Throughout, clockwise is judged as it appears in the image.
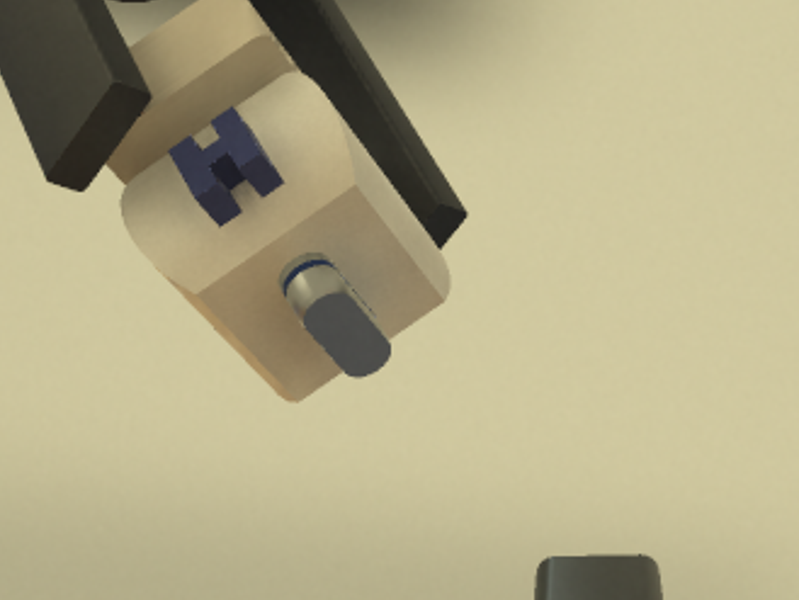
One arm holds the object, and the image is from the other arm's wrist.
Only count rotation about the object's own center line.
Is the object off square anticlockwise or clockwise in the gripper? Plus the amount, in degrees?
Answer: 25.2° clockwise
